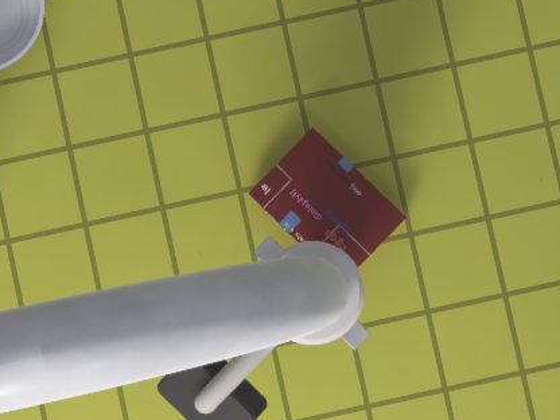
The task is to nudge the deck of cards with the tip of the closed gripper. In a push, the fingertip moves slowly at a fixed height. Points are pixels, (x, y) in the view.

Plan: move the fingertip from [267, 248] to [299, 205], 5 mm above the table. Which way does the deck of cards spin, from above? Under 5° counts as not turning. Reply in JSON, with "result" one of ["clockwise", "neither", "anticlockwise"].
{"result": "clockwise"}

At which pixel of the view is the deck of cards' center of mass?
[327, 206]
